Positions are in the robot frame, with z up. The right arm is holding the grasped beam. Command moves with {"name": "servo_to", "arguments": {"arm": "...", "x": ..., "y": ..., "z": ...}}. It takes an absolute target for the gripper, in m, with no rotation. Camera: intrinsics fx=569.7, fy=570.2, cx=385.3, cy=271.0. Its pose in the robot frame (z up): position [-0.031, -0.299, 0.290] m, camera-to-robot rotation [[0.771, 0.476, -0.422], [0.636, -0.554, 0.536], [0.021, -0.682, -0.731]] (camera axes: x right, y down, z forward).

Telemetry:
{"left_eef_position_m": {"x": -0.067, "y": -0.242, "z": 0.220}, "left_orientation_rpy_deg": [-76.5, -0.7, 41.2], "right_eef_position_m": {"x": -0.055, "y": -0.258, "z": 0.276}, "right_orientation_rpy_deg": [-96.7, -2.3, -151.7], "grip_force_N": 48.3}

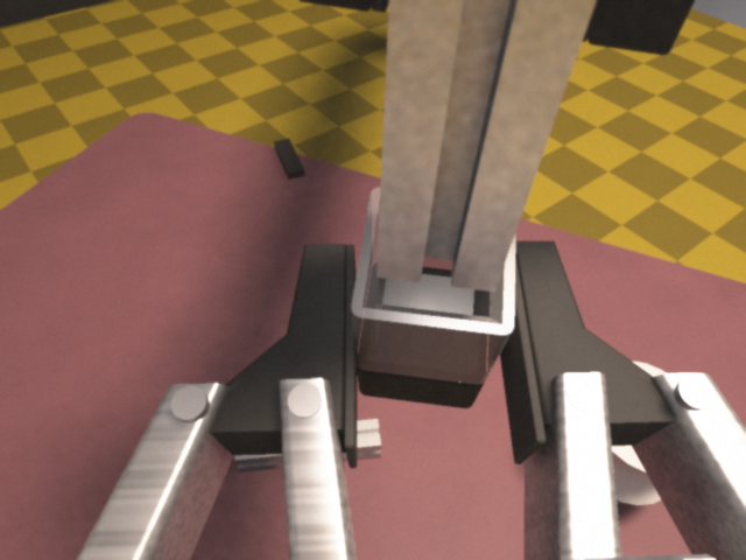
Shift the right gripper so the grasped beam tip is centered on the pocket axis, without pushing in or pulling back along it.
{"name": "servo_to", "arguments": {"arm": "right", "x": -0.055, "y": -0.258, "z": 0.276}}

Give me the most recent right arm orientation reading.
[-96.7, -2.3, -151.7]
